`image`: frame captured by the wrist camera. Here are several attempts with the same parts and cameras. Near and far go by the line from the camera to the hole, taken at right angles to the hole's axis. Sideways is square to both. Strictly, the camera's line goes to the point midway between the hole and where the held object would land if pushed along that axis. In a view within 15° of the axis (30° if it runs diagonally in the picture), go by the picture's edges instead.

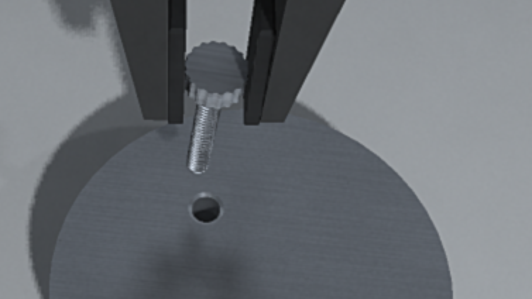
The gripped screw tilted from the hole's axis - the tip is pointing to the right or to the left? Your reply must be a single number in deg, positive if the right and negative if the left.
-4
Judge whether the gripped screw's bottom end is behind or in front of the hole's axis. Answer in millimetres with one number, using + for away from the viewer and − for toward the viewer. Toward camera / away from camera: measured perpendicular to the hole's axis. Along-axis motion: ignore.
0.7
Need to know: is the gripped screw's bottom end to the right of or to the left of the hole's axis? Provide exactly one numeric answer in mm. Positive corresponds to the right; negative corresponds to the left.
-2.3
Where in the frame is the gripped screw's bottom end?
[196, 164]
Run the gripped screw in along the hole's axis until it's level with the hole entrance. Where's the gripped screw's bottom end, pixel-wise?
[194, 203]

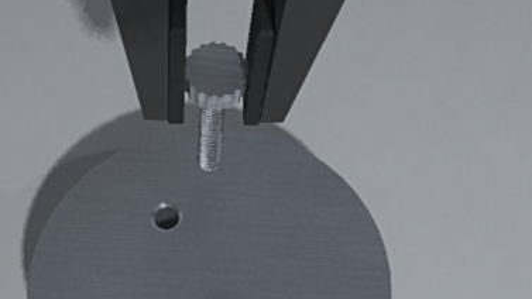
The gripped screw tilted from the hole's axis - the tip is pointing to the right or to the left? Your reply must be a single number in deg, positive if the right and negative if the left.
-5
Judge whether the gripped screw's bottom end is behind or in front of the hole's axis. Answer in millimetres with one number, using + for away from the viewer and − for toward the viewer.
-7.7
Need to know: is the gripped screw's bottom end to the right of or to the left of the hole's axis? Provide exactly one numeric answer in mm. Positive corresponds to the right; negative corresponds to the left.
9.6
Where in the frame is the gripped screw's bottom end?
[208, 161]
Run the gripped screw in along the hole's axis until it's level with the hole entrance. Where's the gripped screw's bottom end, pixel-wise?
[216, 241]

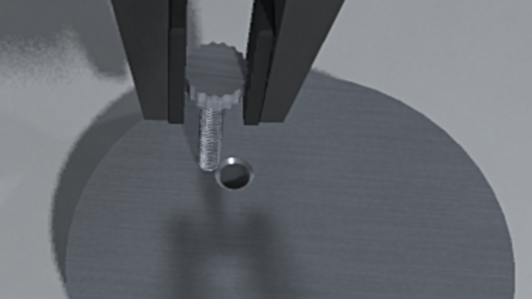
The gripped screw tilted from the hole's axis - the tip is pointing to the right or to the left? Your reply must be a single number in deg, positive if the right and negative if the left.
-4
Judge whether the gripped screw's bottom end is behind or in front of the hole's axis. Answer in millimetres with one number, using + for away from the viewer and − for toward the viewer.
1.6
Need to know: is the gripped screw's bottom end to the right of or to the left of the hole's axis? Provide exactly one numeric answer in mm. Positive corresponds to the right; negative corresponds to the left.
-4.6
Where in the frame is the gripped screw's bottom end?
[208, 161]
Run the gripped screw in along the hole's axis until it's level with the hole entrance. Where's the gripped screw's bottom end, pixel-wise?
[208, 167]

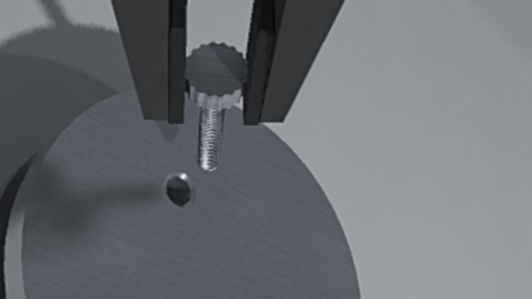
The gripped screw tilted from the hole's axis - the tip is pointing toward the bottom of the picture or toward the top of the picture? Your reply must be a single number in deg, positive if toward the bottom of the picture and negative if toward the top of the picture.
23
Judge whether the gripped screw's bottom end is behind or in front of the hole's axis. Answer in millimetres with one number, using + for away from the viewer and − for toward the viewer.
1.7
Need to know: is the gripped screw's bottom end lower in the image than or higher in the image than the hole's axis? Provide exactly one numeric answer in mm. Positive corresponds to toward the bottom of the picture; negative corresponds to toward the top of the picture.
-1.7
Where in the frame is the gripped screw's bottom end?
[208, 161]
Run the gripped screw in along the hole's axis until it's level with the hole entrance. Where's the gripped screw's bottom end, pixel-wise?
[181, 177]

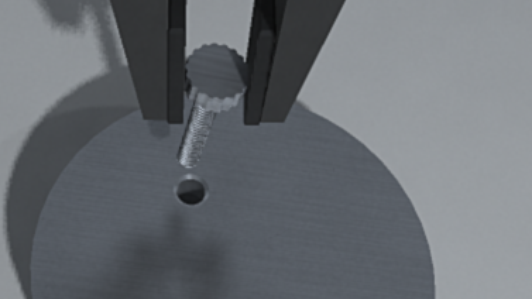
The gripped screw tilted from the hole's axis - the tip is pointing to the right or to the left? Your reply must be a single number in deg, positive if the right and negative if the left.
-4
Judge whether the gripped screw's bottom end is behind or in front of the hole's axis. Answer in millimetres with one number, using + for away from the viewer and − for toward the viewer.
-0.5
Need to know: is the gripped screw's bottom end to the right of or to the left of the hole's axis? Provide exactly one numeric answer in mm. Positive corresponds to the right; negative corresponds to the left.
-1.8
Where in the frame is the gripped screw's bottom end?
[187, 158]
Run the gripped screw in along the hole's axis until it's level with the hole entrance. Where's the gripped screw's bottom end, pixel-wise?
[181, 190]

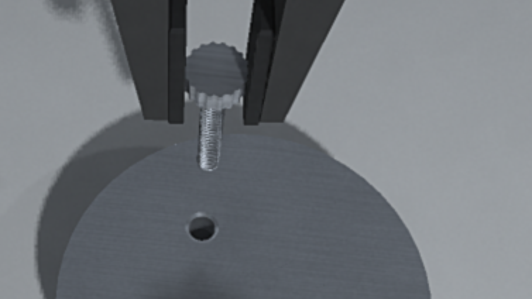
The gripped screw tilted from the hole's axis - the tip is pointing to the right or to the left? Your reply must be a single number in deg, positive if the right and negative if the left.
0
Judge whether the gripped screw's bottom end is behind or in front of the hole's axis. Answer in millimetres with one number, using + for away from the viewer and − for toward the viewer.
0.0
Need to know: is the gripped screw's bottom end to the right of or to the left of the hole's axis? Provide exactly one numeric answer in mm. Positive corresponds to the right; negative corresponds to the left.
0.0
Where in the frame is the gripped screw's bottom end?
[208, 161]
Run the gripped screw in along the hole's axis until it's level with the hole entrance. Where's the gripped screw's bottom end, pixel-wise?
[202, 227]
